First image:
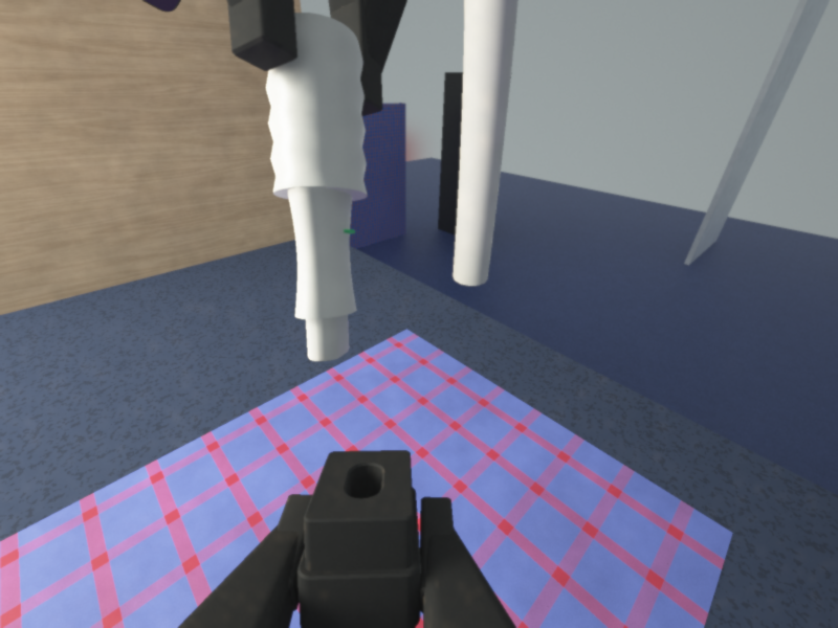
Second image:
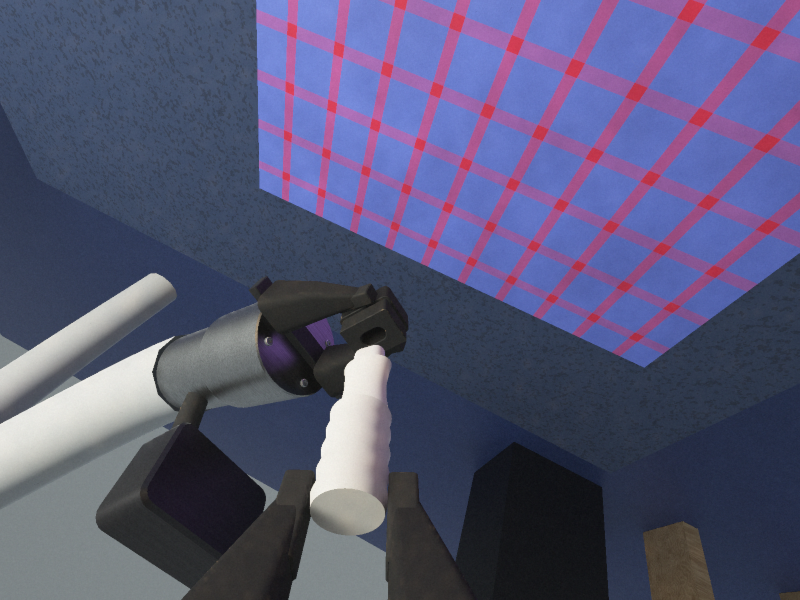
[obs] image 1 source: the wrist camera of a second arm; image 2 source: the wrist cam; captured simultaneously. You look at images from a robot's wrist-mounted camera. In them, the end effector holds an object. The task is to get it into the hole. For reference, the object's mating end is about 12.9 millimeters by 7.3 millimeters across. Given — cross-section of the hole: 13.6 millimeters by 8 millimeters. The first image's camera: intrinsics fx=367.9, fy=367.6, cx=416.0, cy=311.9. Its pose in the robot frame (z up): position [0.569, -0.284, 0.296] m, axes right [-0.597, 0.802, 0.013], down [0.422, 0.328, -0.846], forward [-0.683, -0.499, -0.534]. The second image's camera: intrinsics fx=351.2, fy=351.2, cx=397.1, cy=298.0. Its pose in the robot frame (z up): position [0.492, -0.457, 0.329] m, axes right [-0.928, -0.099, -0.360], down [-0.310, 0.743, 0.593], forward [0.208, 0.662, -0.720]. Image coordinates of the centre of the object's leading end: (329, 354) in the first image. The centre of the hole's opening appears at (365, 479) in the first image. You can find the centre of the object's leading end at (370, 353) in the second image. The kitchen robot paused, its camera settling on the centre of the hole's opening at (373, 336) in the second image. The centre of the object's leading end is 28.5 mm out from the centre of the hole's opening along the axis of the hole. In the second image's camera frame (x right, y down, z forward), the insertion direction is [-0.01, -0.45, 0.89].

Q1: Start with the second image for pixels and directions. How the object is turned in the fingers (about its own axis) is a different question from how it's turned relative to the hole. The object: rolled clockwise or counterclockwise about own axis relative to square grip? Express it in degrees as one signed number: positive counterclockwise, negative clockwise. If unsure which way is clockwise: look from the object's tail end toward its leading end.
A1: 21
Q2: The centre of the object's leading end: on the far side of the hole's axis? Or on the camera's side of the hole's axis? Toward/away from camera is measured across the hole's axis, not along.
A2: camera's side
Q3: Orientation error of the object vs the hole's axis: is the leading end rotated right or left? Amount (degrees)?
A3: right, 1 degree
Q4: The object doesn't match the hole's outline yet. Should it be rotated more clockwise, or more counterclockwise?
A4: It should be rotated more counterclockwise.
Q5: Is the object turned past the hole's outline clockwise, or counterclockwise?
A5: clockwise
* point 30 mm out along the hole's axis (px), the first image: (363, 353)
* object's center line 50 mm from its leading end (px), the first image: (318, 130)
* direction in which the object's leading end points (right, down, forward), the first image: [0.01, 0.99, 0.14]
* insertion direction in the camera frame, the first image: [0.00, 0.99, 0.13]
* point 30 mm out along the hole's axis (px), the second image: (369, 374)
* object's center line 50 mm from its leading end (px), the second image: (355, 453)
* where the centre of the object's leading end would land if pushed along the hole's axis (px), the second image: (373, 319)
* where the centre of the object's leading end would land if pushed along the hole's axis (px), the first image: (332, 467)
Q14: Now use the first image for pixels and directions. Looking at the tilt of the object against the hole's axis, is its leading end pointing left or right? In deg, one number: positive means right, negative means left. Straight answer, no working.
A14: 1
